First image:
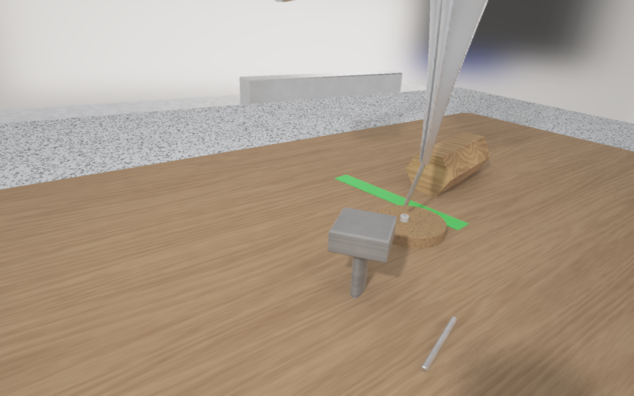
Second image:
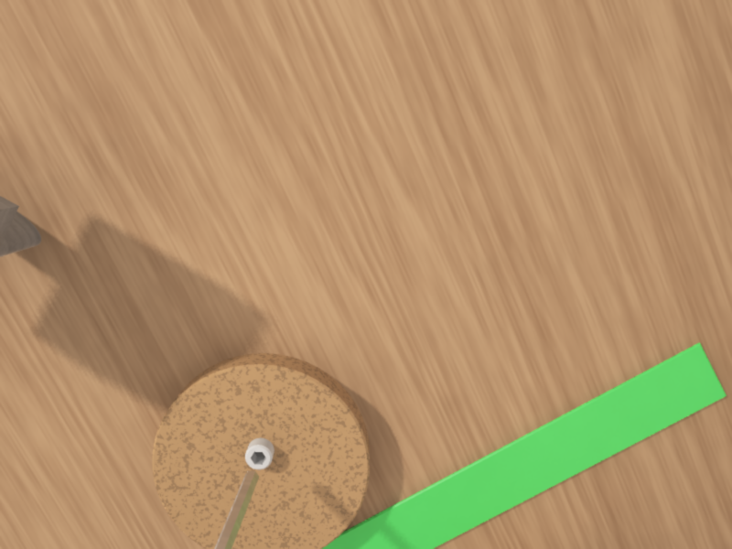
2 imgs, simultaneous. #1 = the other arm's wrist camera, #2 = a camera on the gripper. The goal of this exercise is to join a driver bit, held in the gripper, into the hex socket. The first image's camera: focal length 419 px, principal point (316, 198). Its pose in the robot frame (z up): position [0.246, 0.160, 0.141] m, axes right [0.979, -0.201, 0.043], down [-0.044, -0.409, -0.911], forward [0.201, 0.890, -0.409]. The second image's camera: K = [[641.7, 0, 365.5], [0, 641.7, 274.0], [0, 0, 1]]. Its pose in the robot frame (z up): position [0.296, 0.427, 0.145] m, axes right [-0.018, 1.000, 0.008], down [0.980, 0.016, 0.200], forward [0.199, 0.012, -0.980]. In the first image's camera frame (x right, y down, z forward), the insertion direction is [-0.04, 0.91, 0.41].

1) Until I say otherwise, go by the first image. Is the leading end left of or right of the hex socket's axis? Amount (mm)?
left, 0.5 mm
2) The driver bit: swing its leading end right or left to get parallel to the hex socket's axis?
right
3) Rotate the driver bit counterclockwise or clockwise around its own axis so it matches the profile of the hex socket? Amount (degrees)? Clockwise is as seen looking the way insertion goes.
counterclockwise, 1.1°
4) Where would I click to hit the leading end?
(405, 204)
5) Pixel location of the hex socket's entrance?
(404, 215)
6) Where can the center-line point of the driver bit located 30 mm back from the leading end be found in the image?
(422, 166)
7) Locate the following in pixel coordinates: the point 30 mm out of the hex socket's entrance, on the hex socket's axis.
(410, 175)
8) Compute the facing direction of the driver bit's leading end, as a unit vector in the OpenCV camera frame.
[-0.27, 0.85, 0.46]
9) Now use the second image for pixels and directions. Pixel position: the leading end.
(252, 475)
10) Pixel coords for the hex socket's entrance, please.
(258, 458)
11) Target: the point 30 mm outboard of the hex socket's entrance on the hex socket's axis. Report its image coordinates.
(232, 538)
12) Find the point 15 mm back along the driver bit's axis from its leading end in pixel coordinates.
(230, 529)
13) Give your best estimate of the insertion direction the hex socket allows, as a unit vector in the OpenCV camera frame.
[-0.01, -0.20, 0.98]
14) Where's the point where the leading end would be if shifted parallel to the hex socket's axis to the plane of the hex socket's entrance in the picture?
(258, 456)
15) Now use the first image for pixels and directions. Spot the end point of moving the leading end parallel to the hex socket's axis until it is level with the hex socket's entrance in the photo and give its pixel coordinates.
(404, 215)
